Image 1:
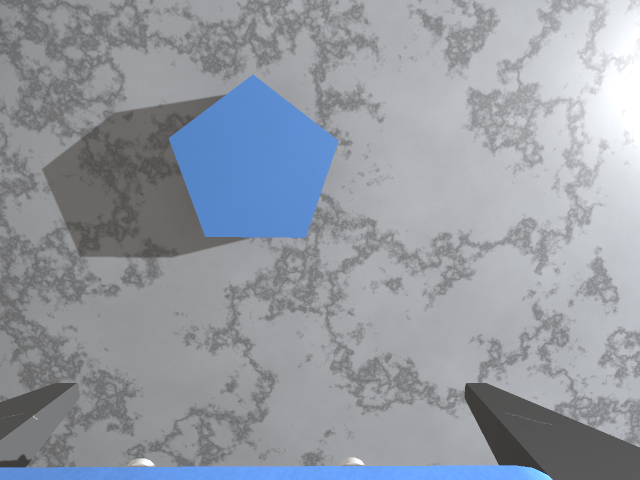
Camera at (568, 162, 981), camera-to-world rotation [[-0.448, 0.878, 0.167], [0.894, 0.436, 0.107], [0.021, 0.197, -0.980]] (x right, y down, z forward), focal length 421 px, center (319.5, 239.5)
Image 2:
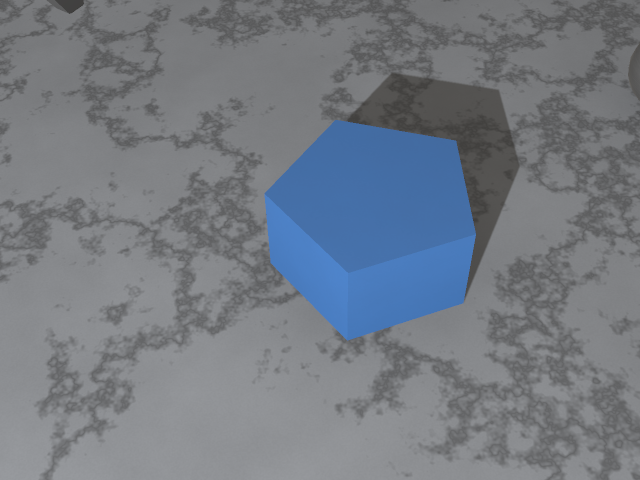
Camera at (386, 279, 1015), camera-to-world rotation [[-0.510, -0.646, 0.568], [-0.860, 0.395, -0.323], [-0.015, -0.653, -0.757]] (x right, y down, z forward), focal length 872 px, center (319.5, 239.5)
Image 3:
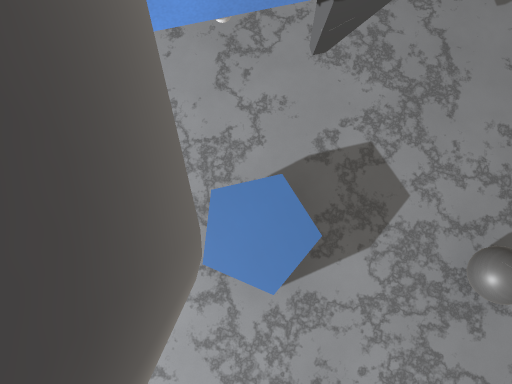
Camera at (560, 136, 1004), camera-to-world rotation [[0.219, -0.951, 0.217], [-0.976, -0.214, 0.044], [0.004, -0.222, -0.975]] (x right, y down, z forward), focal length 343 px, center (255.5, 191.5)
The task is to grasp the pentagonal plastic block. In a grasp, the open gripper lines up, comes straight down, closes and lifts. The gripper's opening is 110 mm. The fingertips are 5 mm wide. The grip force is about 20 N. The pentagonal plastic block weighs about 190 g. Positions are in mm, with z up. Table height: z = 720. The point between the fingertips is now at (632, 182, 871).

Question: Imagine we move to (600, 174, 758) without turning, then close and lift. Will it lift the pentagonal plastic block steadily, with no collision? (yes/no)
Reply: no

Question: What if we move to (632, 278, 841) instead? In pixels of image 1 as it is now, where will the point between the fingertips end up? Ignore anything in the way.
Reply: (508, 446)

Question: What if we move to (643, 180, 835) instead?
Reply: (264, 360)

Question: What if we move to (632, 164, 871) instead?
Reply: (216, 367)

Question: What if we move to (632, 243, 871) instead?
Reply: (459, 471)

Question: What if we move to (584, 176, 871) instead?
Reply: (331, 234)

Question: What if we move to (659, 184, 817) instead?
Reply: (261, 373)

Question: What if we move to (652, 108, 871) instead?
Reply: (1, 345)

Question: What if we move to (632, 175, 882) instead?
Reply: (248, 403)
